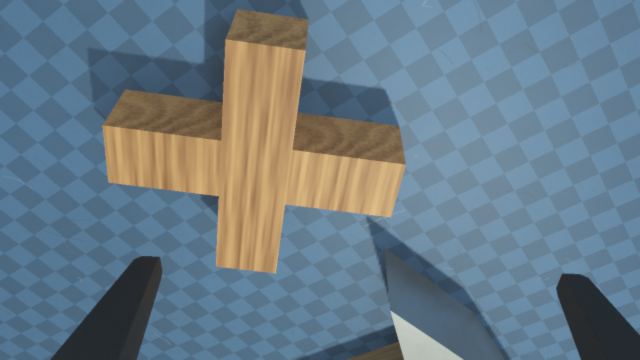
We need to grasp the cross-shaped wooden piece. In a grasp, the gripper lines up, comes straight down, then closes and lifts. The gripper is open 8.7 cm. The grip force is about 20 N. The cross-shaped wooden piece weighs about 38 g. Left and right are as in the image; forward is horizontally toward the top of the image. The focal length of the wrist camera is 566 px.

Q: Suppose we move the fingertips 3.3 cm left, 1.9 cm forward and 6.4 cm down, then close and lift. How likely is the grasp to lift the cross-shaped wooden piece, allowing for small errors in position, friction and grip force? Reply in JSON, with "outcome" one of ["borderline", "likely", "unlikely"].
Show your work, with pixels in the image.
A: Open fingertips: [93, 57] and [392, 70]
Their height above the table: 0.4 cm
Way in: clear.
The fingers overlap it by 1.7 cm from their tips.
Width at the pads: 1.9 cm
Once gripped, the pads press on it head-on.
Weight: about 38 g
Center of mass: [258, 153], 2.7 cm horizontally from the middle of where it's gripped
The pads can hold that.
Answer: {"outcome": "likely"}

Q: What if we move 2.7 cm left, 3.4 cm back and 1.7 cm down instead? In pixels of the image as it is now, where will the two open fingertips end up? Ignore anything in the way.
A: [99, 308] and [411, 321]

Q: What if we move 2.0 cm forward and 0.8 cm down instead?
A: [155, 170] and [570, 187]

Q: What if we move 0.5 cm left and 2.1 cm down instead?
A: [164, 202] and [513, 217]

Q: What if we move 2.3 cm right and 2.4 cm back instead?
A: [270, 335] and [628, 350]

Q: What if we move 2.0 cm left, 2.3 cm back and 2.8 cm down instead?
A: [130, 249] and [437, 261]
